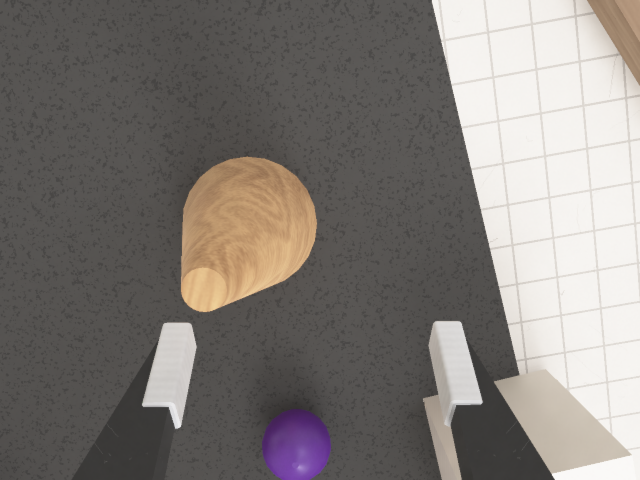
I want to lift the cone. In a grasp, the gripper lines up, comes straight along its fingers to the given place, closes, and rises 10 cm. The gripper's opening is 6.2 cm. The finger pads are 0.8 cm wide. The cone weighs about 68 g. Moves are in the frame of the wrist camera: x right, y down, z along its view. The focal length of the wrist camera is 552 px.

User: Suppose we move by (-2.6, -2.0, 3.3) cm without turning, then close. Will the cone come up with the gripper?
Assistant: Yes
